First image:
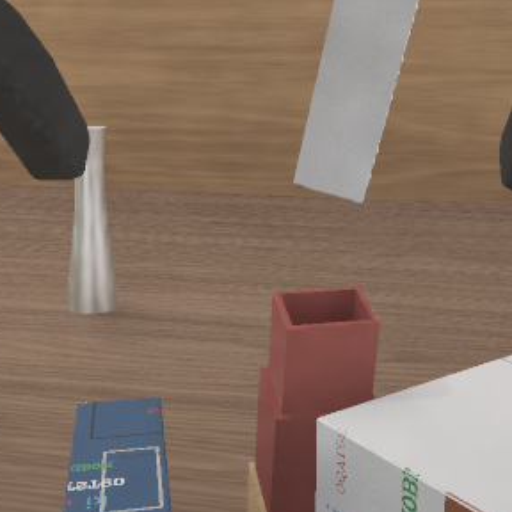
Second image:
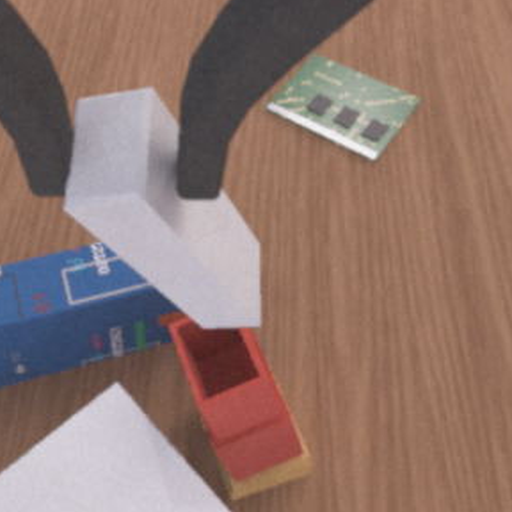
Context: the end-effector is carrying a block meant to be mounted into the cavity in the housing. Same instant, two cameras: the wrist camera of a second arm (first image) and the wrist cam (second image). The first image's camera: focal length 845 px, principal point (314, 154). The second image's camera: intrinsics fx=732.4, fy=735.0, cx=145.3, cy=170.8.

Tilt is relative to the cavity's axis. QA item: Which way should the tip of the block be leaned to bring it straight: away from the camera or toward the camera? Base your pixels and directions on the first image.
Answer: The tip should be leaned 7° toward the camera.
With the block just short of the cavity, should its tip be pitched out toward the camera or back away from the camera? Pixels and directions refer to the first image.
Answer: Out toward the camera
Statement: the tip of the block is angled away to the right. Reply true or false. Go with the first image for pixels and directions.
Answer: false
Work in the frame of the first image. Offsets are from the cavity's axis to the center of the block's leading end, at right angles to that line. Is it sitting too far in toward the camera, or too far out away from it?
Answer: Too far out away from it
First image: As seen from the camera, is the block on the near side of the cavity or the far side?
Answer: far
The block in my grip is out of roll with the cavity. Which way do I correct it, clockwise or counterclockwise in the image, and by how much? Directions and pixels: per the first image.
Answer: Counterclockwise, by 24°.
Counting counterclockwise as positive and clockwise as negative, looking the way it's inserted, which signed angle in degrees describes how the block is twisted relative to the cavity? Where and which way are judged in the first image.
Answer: -24°
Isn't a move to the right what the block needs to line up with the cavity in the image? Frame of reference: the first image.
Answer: Yes
